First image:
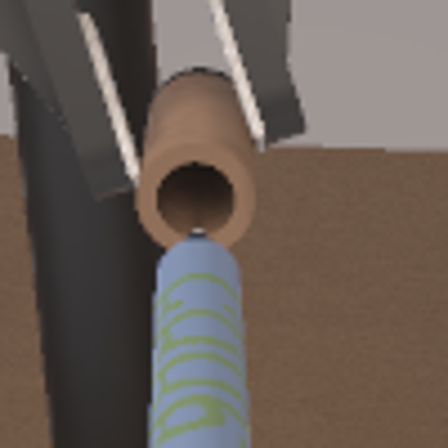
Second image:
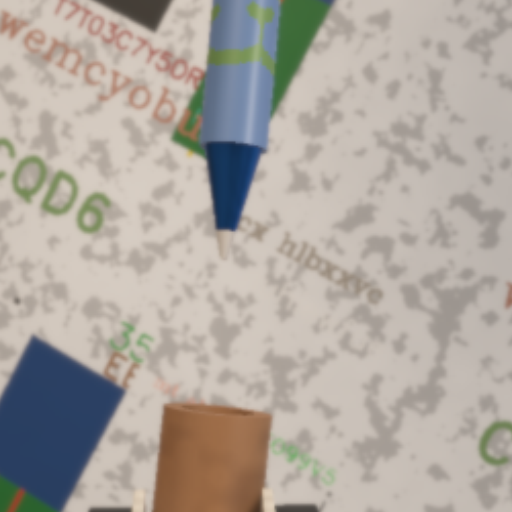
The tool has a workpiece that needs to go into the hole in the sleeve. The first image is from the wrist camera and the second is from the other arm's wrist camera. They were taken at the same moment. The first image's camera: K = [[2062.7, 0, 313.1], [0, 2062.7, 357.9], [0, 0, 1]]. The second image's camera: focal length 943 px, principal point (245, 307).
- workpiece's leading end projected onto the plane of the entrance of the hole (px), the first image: (201, 178)
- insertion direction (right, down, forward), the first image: [-0.03, -0.38, 0.92]
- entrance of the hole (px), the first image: (195, 200)
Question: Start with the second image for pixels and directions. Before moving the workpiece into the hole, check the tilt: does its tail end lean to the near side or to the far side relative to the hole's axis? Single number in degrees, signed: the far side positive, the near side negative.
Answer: +1
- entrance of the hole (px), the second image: (217, 410)
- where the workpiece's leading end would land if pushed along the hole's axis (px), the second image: (207, 410)
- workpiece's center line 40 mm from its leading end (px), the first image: (200, 418)
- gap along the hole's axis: 16 mm
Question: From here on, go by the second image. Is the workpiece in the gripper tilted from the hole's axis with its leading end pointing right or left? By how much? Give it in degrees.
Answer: right, 1 degree
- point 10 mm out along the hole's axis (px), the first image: (193, 233)
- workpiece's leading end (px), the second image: (223, 259)
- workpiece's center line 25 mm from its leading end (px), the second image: (244, 24)
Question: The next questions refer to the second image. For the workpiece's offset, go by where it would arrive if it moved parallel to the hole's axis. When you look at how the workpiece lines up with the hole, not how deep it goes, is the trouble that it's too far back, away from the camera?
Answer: No
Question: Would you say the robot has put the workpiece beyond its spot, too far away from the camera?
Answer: No
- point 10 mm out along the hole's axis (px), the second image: (227, 316)
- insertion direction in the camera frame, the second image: [-0.11, 0.99, -0.02]
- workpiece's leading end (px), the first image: (197, 231)
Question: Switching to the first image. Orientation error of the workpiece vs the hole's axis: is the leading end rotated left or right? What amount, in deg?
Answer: left, 1 degree
